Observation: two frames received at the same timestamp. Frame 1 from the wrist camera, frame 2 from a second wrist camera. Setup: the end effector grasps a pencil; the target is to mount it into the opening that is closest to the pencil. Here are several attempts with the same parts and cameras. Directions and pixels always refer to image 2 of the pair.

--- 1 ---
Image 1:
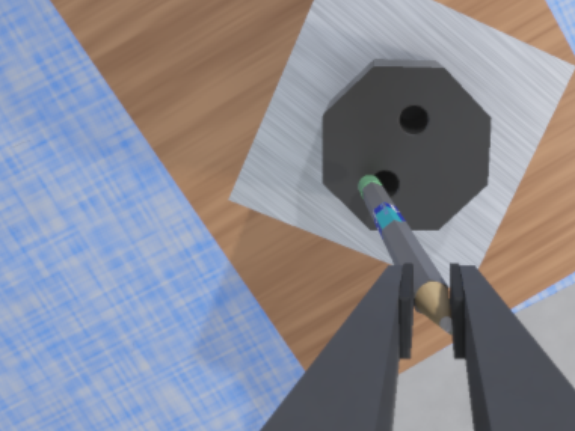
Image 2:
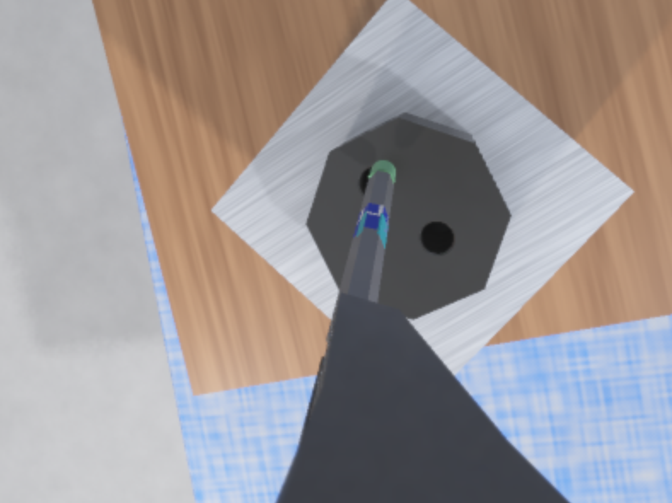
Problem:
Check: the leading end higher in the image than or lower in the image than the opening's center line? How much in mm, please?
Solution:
higher, 5 mm
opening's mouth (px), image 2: [375, 183]

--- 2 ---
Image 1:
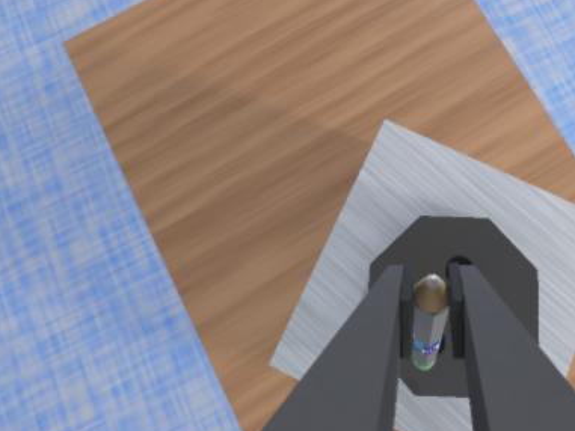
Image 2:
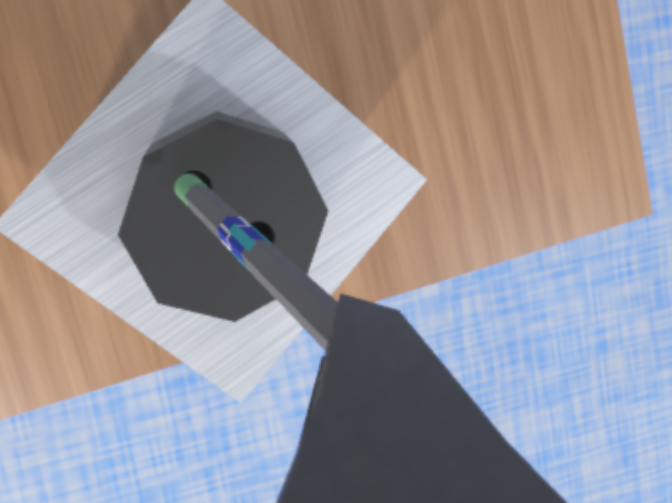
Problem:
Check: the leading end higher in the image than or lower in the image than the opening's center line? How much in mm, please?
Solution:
higher, 3 mm
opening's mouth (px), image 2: [193, 187]

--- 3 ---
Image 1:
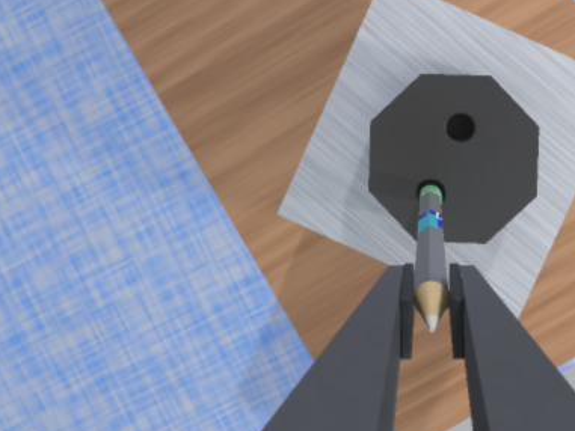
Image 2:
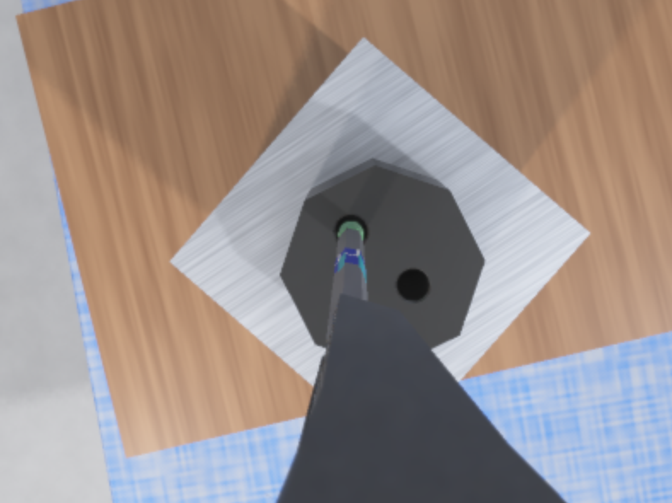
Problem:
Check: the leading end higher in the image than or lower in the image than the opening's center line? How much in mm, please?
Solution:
0 mm
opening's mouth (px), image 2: [351, 231]
